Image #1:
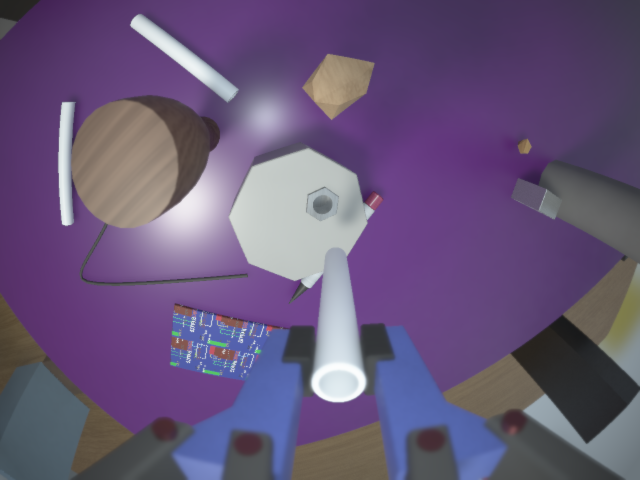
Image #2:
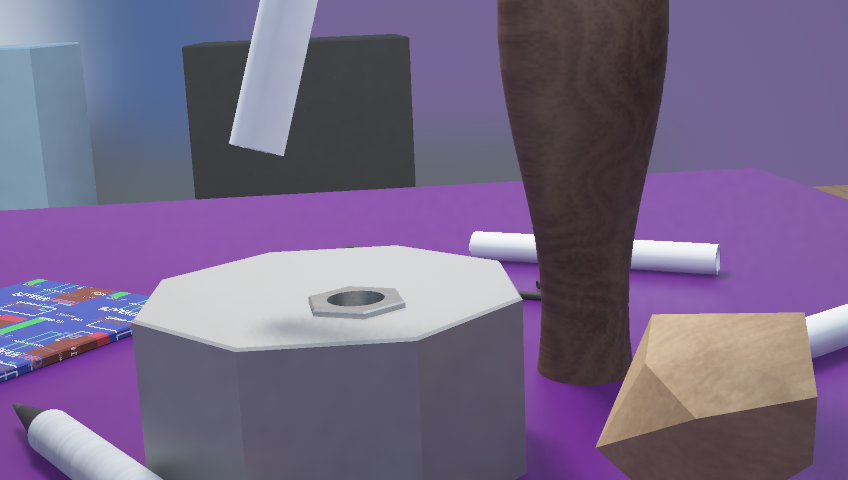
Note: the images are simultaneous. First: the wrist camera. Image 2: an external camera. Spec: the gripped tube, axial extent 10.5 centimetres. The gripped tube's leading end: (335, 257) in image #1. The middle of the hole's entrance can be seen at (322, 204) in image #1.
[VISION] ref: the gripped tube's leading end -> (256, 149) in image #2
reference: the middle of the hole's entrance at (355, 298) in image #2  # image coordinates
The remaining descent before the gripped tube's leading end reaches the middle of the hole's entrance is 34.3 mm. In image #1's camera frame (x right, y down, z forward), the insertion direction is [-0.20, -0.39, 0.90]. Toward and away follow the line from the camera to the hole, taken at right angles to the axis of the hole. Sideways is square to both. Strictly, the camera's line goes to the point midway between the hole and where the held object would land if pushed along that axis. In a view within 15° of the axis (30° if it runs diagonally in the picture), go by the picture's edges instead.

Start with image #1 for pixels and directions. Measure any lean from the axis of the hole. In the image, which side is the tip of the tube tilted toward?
Right
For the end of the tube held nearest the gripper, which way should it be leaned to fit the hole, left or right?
right
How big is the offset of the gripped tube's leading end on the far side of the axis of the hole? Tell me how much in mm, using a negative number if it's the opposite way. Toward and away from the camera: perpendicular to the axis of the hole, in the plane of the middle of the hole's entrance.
+18.8
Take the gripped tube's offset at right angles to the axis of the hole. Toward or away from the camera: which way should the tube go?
Toward the camera
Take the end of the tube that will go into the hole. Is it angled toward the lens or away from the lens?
Away from the lens
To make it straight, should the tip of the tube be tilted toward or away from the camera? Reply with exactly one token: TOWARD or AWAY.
TOWARD
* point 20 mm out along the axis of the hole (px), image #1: (329, 215)
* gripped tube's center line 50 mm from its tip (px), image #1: (336, 292)
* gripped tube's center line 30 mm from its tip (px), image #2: (285, 17)
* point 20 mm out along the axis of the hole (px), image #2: (350, 211)
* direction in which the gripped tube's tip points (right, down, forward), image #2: [-0.22, 0.98, 0.03]
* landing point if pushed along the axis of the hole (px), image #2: (267, 298)
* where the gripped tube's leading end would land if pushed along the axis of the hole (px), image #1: (323, 233)
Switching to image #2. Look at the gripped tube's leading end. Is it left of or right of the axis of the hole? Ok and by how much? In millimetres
left, 20.0 mm
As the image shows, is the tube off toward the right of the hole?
No
